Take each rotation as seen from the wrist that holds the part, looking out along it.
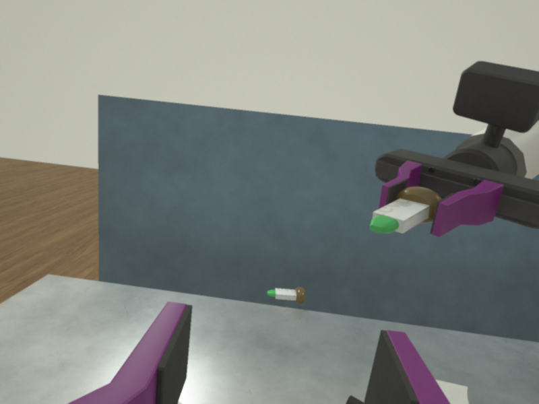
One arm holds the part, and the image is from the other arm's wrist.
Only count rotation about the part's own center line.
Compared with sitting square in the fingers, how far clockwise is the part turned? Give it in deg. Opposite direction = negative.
5
